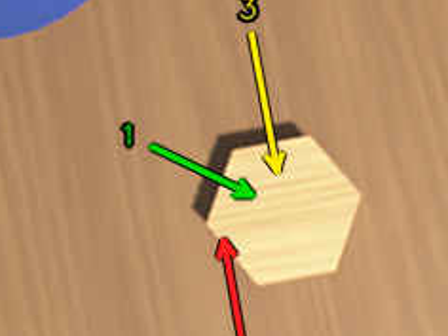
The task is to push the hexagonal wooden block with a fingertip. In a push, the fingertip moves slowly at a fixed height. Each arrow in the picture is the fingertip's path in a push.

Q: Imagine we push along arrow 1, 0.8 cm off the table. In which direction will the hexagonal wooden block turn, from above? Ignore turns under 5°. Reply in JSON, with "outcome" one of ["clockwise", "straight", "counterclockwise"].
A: {"outcome": "straight"}
